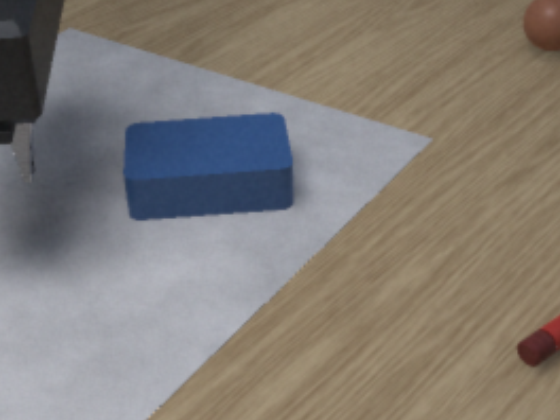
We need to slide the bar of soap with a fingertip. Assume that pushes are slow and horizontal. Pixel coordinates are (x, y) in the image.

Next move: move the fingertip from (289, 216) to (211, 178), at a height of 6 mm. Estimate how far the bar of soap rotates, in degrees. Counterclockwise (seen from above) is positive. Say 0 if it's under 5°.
16
